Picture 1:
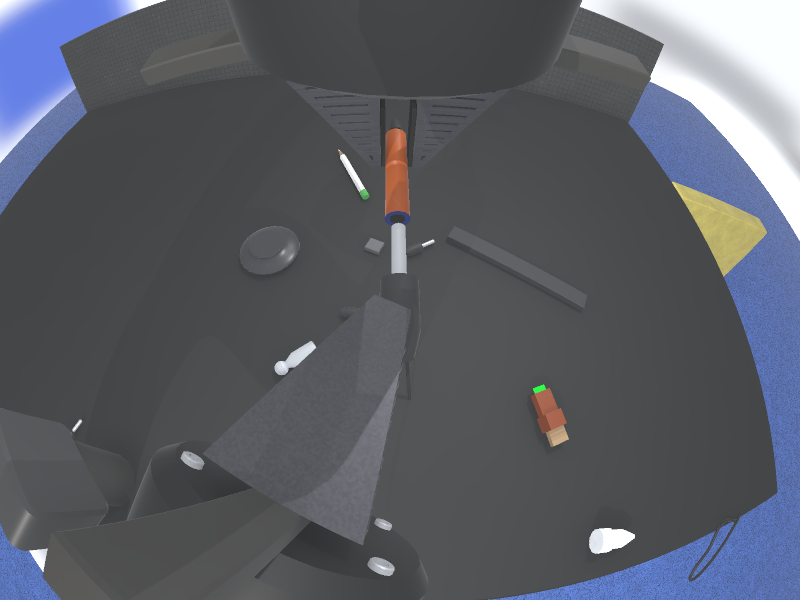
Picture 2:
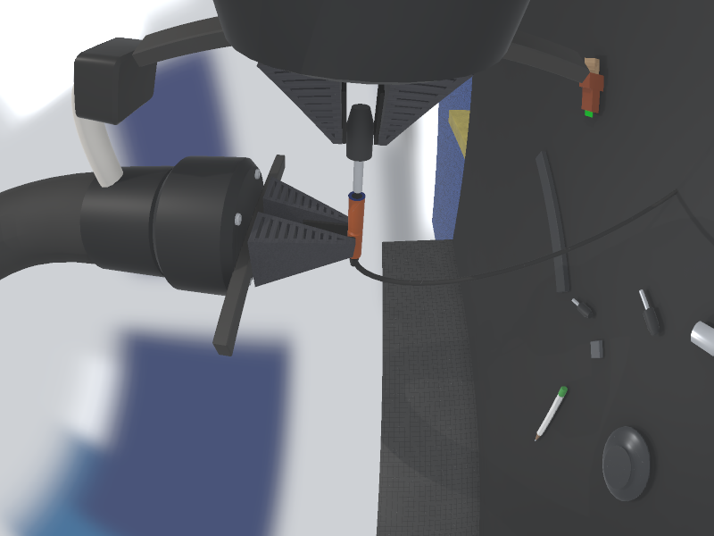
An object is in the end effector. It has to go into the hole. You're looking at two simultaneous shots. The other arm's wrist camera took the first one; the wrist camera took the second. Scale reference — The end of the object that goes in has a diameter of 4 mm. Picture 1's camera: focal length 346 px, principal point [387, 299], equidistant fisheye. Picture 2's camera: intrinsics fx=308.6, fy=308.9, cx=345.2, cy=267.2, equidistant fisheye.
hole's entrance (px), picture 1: [397, 218]
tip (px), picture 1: [398, 225]
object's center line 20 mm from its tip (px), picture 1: [399, 288]
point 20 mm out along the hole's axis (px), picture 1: [398, 280]
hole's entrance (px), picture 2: [356, 195]
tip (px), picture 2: [357, 191]
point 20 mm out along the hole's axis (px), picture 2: [358, 155]
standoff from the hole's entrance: 2 mm
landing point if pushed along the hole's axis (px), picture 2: [357, 195]
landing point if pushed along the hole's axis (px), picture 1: [398, 219]
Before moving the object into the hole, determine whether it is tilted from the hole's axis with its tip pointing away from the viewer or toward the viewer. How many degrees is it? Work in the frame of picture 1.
0°
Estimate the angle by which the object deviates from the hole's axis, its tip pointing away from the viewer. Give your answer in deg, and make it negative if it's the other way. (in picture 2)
0
